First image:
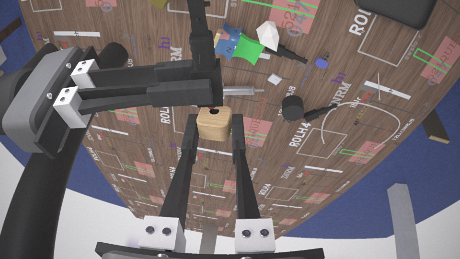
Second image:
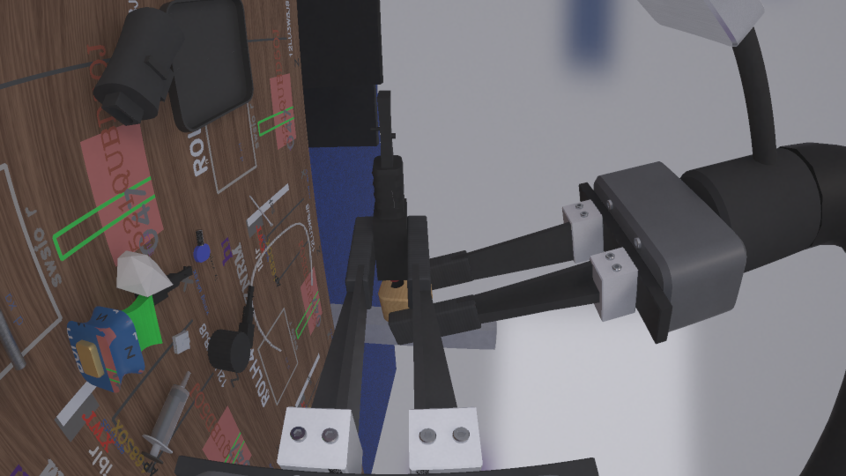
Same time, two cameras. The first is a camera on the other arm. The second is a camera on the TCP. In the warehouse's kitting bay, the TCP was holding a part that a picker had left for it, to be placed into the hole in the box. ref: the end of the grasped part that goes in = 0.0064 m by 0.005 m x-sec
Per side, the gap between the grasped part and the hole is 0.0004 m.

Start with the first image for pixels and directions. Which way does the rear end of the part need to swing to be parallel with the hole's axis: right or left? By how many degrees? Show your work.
Tip at [211, 106]
50 mm back along its center line: [202, 48]
If it were straight, that would be at [205, 44]
The difference has a component of 2.8 px left
At about 1.69 px/mm, that's 2.8 / 1.69 = 1.7 mm
Its rear end leans asin(1.7 / 50) = 2° that way, so its tip points right
So: Right, 2°

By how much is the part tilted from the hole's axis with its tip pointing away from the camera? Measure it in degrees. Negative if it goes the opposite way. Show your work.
If it were straight, the part would be seen about 48° from end-on
It's seen about 43° from end-on
Its rear end leans 48 - 43 = 5° towards the camera, so its tip points away from the camera
So: 5

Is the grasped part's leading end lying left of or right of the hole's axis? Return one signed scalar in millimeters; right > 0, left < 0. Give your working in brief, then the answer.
Tip at [211, 106], hole at [214, 111]
Gap along the axis ≈ 4.8 mm
Pushed straight in, it lands at [212, 110]
Its miss has a component of 2.0 px left
Scale that way ≈ 1.34 px/mm
Offset = 2.0 / 1.34 = 1.5 mm
So: -1.5
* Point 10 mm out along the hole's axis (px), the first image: [213, 100]
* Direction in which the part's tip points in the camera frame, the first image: [0.06, 0.61, 0.79]
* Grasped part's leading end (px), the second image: [394, 277]
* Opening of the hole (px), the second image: [396, 283]
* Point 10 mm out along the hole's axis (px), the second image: [393, 266]
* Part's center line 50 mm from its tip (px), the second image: [388, 183]
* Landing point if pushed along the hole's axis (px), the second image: [395, 285]

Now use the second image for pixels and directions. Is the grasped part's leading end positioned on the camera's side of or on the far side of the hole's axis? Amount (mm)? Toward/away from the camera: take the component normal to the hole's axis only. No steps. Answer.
Camera's side, 1.5 mm
